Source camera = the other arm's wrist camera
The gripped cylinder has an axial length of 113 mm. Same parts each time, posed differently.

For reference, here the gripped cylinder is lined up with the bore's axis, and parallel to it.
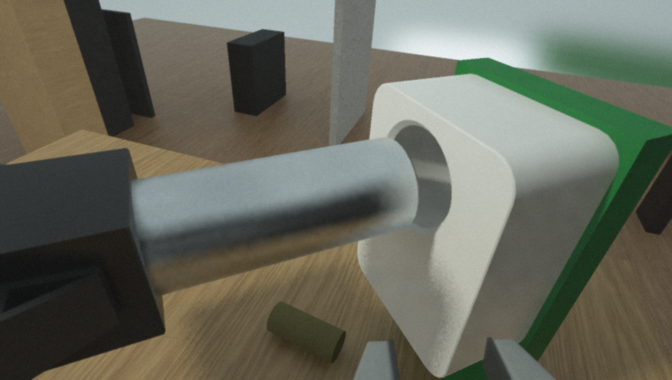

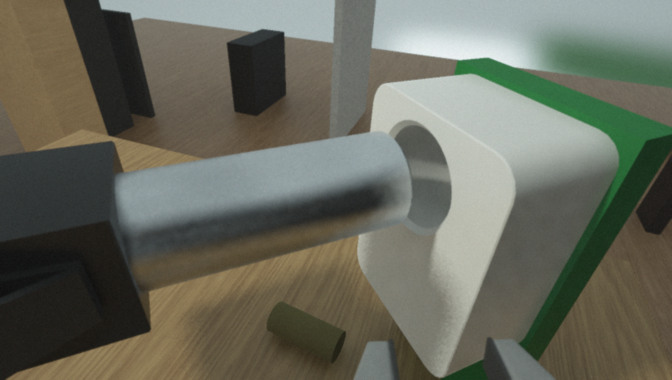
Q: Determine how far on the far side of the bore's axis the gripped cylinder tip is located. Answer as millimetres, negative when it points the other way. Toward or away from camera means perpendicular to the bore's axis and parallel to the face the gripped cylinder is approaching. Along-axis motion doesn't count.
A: -2
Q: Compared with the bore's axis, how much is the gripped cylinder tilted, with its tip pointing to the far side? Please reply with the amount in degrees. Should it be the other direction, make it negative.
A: 0.0
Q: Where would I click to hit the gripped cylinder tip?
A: (388,177)
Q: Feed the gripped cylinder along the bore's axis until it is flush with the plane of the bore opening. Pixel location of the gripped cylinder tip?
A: (413,172)
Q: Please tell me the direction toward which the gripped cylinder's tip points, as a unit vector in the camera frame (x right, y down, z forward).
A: [0.91, -0.20, 0.35]

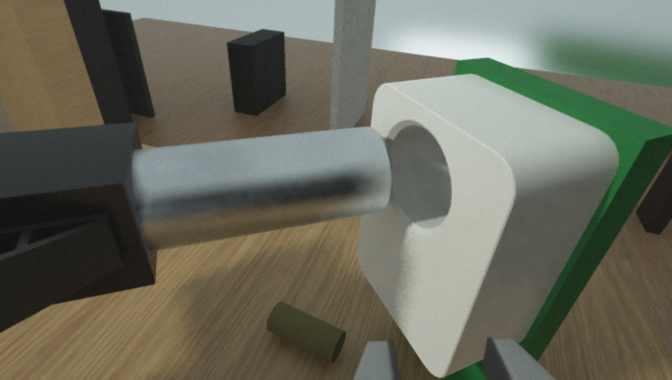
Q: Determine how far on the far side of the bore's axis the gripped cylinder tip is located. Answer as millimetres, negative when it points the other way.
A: 11
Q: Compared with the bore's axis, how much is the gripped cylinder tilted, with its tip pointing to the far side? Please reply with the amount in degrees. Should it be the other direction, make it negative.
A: -3.8
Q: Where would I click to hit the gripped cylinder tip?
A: (375,169)
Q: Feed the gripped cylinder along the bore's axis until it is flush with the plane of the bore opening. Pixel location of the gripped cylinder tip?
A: (392,165)
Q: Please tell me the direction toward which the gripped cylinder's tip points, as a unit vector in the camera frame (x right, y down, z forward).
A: [0.95, -0.14, 0.29]

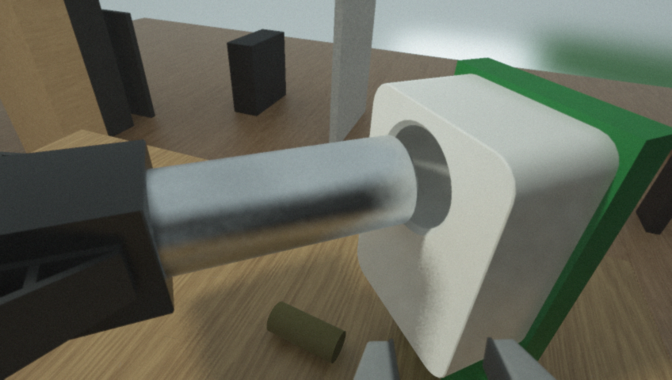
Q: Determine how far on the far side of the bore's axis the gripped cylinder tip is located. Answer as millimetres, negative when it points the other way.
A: 4
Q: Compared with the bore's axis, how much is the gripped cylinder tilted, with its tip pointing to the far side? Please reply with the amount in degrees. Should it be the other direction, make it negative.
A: -2.2
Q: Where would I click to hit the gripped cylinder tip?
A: (396,179)
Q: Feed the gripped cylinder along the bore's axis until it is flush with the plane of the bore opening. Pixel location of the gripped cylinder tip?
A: (405,177)
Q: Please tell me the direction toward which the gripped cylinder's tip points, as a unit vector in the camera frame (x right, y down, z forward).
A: [0.93, -0.17, 0.32]

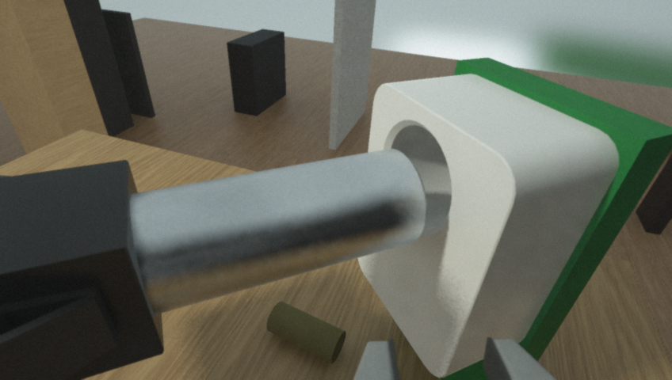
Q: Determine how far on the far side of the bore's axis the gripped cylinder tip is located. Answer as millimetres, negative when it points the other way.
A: -3
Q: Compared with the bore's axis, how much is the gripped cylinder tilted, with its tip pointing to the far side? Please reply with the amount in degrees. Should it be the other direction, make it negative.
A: -0.2
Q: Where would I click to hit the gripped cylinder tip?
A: (401,195)
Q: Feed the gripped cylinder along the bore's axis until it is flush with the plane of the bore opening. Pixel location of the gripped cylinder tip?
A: (420,190)
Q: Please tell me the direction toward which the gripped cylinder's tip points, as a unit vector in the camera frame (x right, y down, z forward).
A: [0.92, -0.19, 0.35]

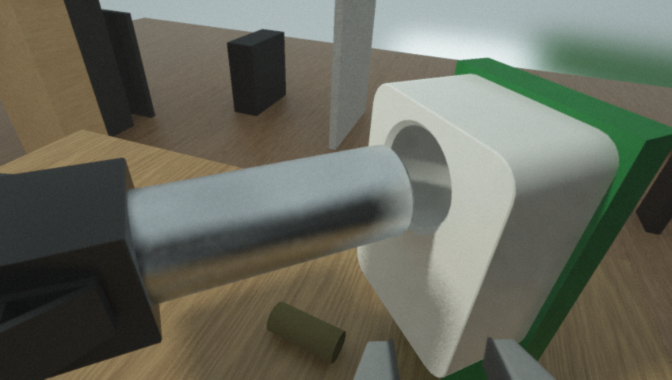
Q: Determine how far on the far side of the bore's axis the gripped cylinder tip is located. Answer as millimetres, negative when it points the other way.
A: 1
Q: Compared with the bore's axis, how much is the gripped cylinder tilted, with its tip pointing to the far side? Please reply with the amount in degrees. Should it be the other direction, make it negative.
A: -0.2
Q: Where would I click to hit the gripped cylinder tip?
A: (390,189)
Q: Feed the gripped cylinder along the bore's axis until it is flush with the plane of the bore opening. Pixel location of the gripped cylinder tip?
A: (411,184)
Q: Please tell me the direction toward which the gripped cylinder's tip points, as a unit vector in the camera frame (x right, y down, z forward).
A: [0.91, -0.20, 0.35]

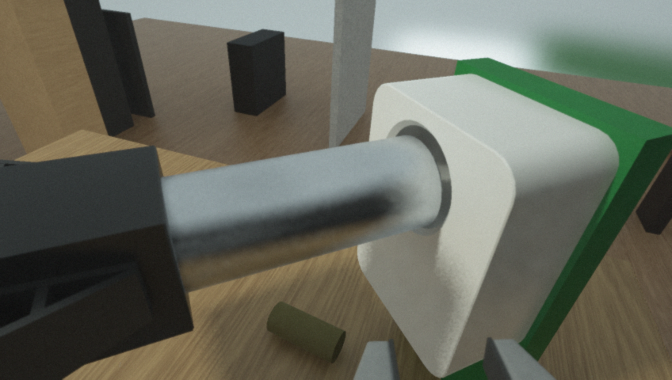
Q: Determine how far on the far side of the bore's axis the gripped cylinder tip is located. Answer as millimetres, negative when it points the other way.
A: -2
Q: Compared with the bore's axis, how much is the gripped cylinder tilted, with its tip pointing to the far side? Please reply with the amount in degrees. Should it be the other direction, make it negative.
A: 0.0
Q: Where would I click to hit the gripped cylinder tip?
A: (415,180)
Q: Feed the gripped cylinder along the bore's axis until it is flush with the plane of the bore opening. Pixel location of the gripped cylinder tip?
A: (416,180)
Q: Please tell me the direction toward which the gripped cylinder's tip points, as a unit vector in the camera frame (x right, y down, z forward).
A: [0.91, -0.20, 0.35]

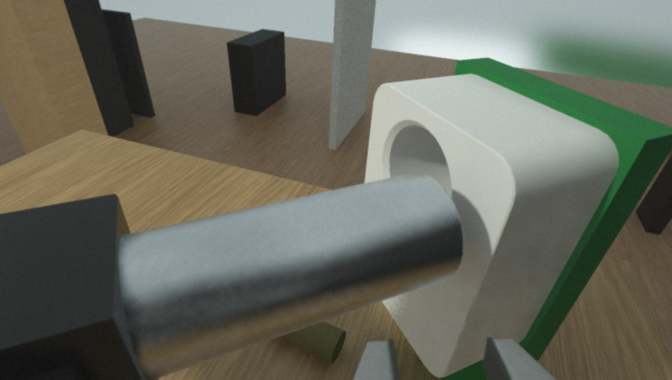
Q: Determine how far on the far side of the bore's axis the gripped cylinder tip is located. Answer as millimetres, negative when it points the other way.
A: -17
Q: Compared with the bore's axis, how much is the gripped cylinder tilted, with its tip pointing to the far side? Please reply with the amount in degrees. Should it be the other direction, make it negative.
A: 0.0
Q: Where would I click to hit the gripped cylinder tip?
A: (430,224)
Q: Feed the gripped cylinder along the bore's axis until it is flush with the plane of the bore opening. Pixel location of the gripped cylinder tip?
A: (455,217)
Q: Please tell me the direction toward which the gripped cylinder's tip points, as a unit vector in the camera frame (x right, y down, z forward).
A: [0.91, -0.20, 0.35]
